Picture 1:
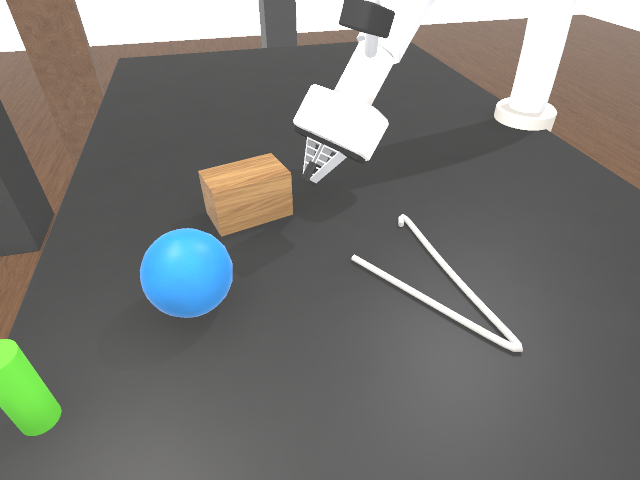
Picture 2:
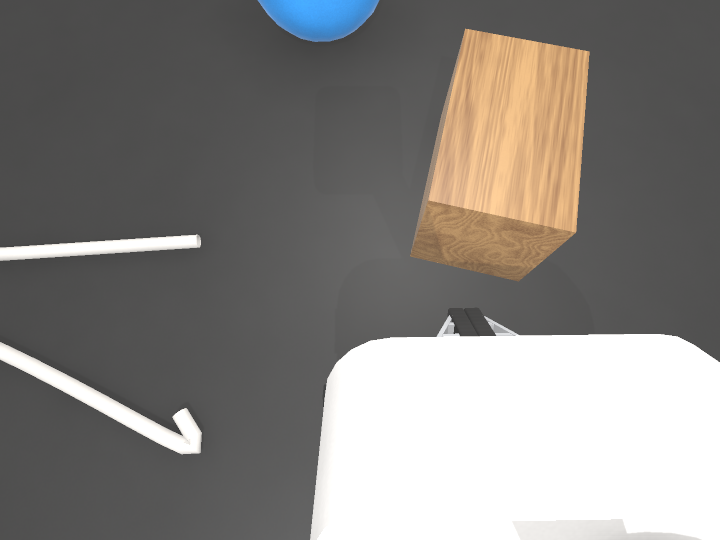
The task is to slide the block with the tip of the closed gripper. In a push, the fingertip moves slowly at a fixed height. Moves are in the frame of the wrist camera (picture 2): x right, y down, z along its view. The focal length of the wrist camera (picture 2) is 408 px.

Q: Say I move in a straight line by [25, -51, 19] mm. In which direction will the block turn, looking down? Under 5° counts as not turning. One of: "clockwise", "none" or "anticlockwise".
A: anticlockwise

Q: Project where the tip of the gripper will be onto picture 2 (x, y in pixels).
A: [507, 205]

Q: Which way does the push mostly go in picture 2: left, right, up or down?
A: up

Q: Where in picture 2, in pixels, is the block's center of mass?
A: [493, 161]

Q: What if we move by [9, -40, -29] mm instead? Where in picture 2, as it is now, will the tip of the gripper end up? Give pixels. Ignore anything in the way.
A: [510, 217]

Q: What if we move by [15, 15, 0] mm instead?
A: [499, 363]
